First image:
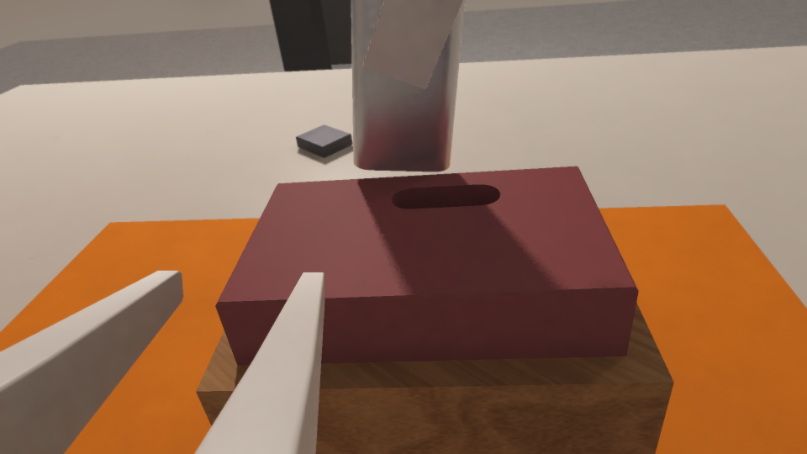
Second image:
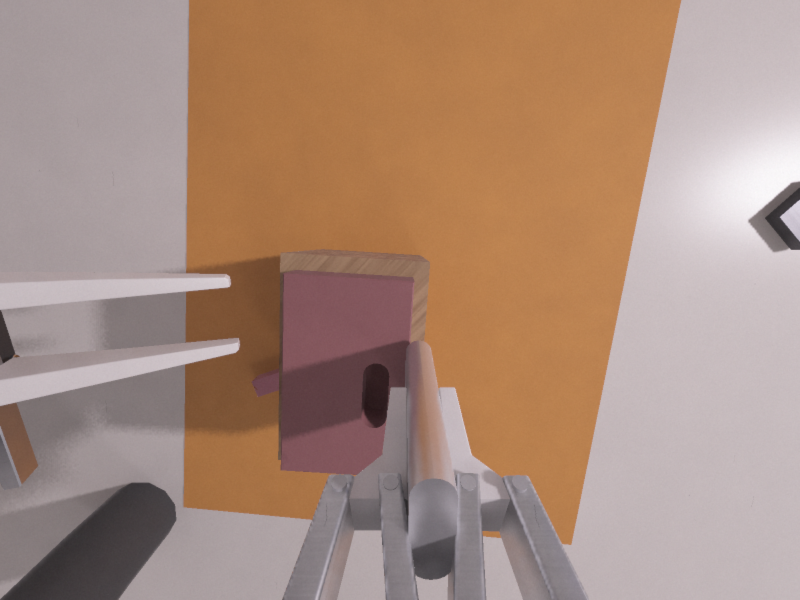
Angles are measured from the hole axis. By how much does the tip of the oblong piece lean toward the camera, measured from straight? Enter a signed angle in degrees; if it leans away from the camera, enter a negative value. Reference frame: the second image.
7.3°
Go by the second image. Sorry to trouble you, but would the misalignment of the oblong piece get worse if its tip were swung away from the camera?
No
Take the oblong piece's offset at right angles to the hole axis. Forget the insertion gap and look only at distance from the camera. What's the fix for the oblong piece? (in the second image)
Move it away from the camera.
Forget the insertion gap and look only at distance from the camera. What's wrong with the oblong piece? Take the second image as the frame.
Too close to the camera.
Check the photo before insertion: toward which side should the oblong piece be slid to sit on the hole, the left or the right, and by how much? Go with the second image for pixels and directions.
The left, 21.0 mm
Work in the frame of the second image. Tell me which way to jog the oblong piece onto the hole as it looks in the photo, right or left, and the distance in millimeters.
Left, 21.0 millimeters
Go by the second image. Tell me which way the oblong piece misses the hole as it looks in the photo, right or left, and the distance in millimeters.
Right, 21.0 millimeters
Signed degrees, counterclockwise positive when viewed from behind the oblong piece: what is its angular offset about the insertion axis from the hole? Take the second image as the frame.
+3.5
